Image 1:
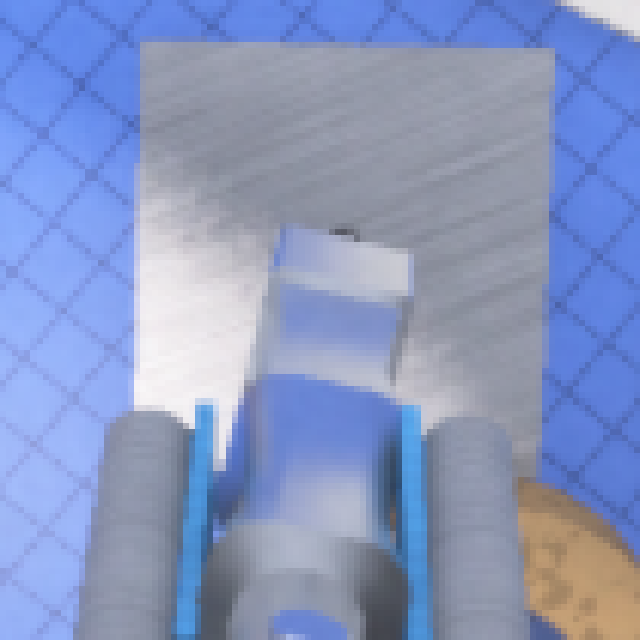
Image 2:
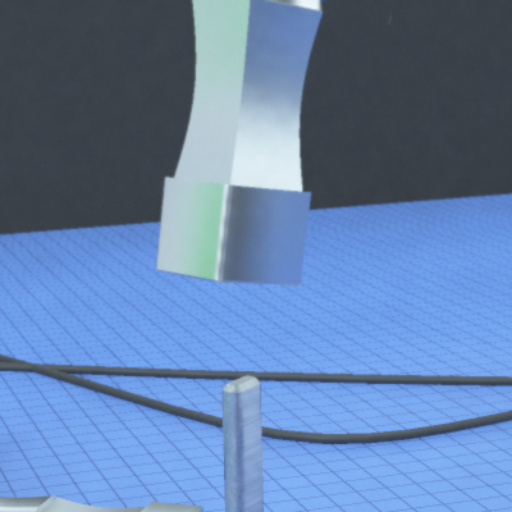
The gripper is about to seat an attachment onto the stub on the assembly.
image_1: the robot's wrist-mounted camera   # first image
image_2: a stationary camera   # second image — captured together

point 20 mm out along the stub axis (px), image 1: (352, 389)
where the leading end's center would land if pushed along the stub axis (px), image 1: (328, 294)
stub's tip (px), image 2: (241, 380)
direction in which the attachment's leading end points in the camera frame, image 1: [0.07, -0.27, 0.96]
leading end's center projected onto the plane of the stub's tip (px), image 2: (231, 392)
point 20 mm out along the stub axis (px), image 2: (237, 234)
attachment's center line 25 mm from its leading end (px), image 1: (318, 421)

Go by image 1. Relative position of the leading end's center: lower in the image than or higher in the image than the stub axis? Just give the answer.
higher

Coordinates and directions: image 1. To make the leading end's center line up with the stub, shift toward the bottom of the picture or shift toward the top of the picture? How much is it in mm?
5.6 mm down

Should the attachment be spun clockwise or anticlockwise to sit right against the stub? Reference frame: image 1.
anticlockwise

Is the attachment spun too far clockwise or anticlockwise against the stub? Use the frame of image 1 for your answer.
clockwise
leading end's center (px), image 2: (228, 278)
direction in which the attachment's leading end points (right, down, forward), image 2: [-0.10, 0.98, 0.14]

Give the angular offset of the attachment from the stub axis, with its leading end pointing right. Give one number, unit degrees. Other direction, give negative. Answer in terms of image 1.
+2

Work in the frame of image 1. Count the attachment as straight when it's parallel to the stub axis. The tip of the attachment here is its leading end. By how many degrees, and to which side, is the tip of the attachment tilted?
2° to the right
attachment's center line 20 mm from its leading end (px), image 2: (245, 122)
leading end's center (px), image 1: (328, 318)

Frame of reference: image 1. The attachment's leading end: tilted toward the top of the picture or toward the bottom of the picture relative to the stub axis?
up

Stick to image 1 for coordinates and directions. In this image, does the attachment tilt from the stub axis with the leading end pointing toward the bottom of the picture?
no
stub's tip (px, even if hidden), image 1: (349, 352)

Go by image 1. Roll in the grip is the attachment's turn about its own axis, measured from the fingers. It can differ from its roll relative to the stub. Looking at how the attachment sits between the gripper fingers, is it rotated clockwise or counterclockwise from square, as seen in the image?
Clockwise

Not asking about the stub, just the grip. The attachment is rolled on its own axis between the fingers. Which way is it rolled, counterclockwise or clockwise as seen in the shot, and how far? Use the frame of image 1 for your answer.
Clockwise, 12°
